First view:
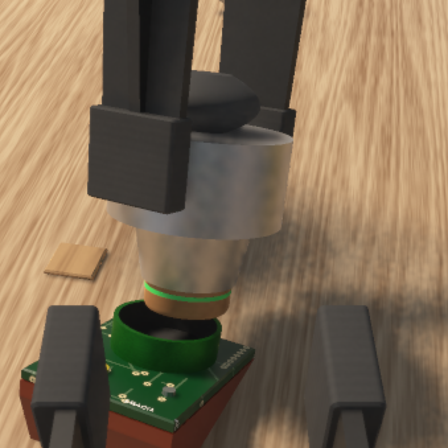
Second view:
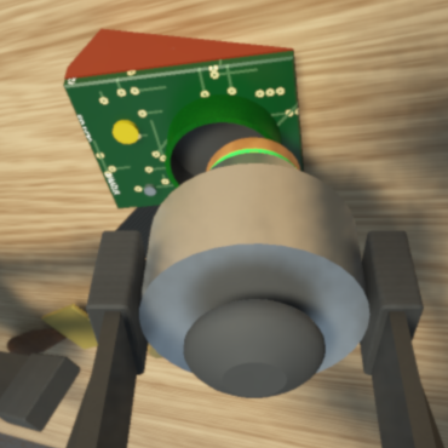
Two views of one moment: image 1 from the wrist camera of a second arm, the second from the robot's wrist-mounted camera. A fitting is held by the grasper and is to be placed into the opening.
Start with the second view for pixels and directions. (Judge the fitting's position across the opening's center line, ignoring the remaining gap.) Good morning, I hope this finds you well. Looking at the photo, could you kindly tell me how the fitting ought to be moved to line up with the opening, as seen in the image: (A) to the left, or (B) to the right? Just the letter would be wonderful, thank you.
A
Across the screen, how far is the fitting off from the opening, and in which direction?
8 mm to the right
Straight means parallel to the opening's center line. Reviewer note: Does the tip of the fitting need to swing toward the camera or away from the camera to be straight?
The tip needs to swing 4° toward the camera.
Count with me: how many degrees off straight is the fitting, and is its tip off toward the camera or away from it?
4 degrees, away from the camera.
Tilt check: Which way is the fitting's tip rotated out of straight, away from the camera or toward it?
The tip is rotated 4° away from the camera.
